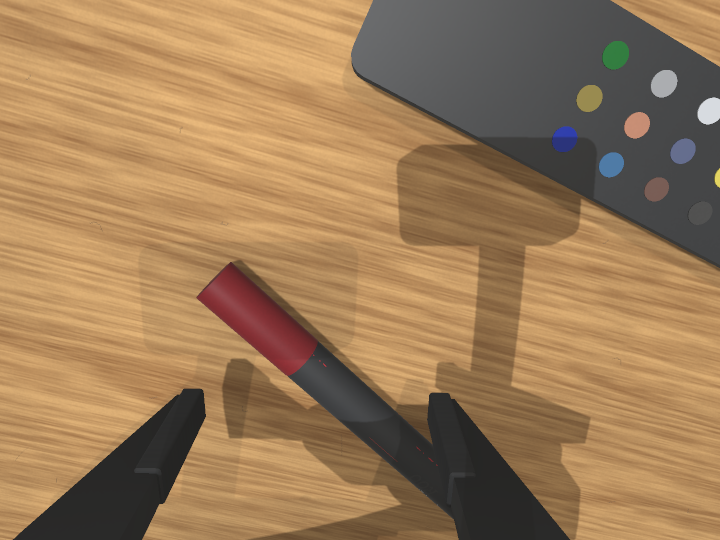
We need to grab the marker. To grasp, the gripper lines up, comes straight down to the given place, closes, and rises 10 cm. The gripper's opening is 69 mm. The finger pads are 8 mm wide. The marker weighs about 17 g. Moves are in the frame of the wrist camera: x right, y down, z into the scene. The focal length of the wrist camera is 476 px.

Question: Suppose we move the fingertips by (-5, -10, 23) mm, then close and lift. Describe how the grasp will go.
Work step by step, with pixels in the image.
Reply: Open fingertips: (212, 358) and (405, 361)
Their height above the table: 4 mm
Way in: clear.
The fingers overlap it by 12 mm from their tips.
Width at the pads: 32 mm
Once gripped, the pads press on it head-on.
Weight: about 17 g
Center of mass: (360, 408), 26 mm horizontally from the middle of where it's gripped
The pads can hold that.
Answer: It's held firmly, and lifts cleanly.

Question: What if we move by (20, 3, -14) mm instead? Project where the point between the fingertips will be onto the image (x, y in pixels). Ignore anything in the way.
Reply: (382, 430)

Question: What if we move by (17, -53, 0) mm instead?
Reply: (371, 232)

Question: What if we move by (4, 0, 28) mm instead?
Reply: (334, 383)

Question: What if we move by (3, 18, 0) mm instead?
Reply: (326, 463)

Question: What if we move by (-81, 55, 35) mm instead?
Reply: (115, 520)

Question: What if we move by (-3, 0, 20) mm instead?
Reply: (314, 388)
